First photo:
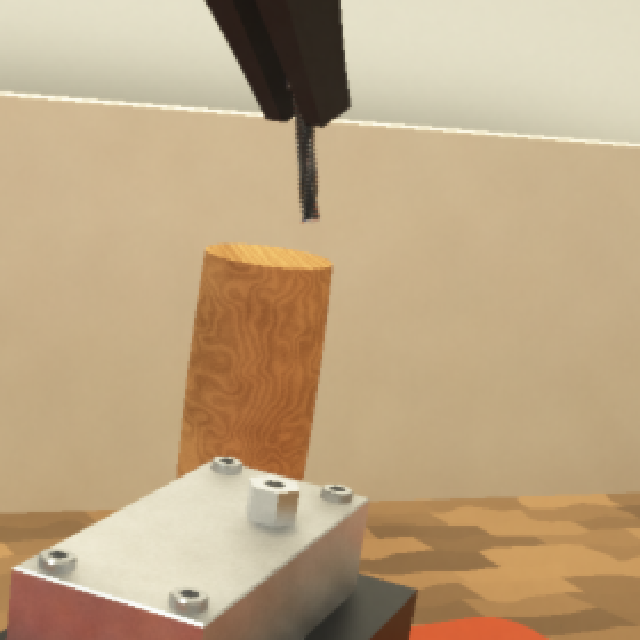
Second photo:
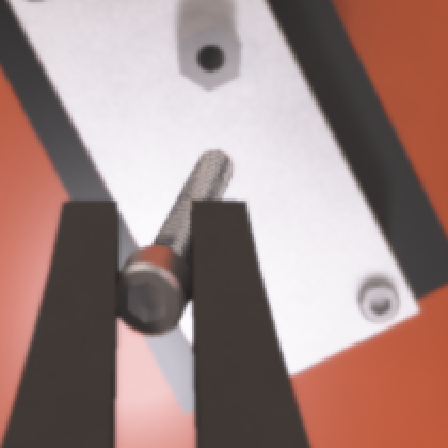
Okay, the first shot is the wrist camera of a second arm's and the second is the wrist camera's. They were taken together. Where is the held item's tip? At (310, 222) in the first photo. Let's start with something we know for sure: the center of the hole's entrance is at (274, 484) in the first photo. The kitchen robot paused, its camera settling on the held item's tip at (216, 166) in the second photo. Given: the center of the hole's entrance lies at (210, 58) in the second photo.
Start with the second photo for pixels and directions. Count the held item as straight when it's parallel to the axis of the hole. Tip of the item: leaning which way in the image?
Right

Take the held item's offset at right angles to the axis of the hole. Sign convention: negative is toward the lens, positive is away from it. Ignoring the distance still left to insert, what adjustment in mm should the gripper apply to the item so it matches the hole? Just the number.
4.5

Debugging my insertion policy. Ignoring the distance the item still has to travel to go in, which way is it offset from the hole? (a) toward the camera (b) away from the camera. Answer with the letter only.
a
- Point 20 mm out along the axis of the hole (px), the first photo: (288, 384)
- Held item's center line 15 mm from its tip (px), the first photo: (305, 141)
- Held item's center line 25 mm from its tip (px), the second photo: (157, 281)
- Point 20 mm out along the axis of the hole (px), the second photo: (224, 102)
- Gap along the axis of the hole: 50.1 mm
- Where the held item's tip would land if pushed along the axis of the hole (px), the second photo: (184, 35)
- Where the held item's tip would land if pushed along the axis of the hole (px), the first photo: (274, 475)

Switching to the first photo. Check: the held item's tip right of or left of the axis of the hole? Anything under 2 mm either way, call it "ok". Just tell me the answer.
ok

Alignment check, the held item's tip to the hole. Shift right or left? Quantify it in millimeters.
Right, 0.3 mm
